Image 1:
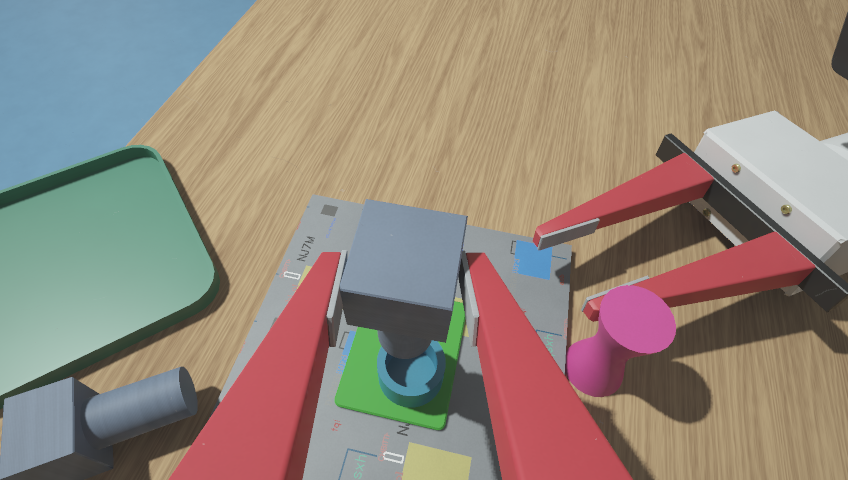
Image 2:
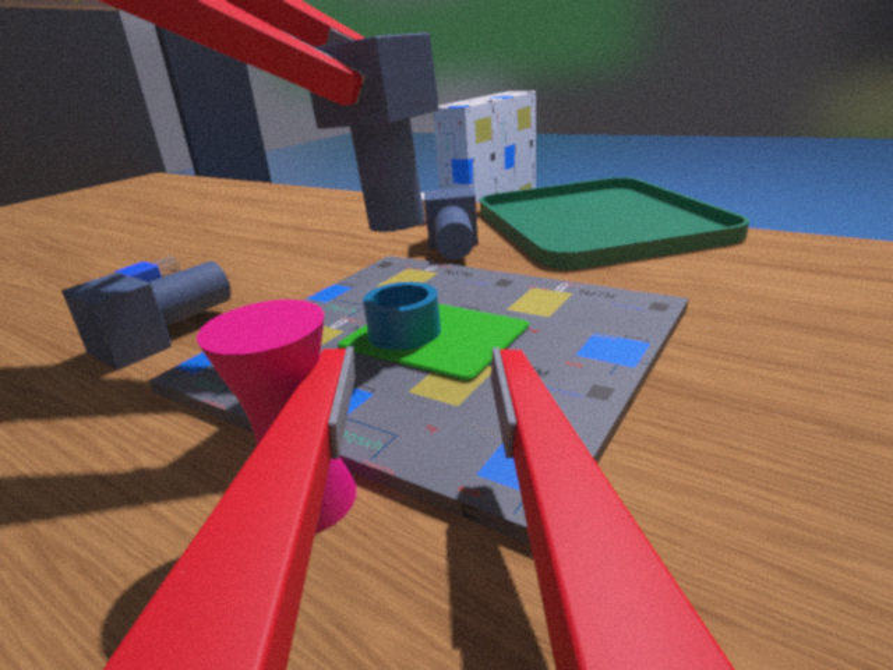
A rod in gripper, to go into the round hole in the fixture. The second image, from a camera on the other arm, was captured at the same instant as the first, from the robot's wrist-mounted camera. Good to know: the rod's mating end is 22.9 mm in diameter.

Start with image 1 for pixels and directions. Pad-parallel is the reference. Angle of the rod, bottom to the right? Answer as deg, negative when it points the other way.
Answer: 0
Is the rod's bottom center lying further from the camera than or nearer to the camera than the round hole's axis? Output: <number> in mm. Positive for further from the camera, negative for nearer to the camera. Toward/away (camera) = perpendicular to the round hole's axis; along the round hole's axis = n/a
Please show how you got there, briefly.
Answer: Image 1: bottom at [405, 332], round hole at [411, 361]
Image 2: bottom at [397, 223], round hole at [400, 295]
Let g be the gap along the axis, d the offset away from image 1's camera, and s the offset to the right in image 1
s ≈ -3.0 mm
In image 1 it looks 11.8 mm out along the axis: 0.36 g + 0.93 d + 0.02 s = 11.8
In image 2 it looks 29.1 mm out along the axis: 0.93 g - 0.17 d - 0.34 s = 29.1
Solving: g = 30.4 mm, d = 1.0 mm
So: 1.0
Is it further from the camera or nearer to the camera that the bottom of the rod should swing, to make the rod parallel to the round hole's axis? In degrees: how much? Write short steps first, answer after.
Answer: If it were straight, the rod would be seen about 24° from end-on
It's seen about 21° from end-on
Its top leans 24 - 21 = 3° nearer to the camera, so its bottom points further from the camera
So: nearer, 3°
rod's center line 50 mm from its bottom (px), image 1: [406, 276]
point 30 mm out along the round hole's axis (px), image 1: [412, 335]
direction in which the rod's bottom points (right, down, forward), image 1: [-0.04, 0.53, 0.85]
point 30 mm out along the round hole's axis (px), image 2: [391, 227]
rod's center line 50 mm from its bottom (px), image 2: [374, 91]
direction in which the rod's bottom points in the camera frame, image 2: [0.13, 0.89, 0.43]
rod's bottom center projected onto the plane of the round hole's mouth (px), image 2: [405, 293]
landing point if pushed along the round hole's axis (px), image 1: [405, 359]
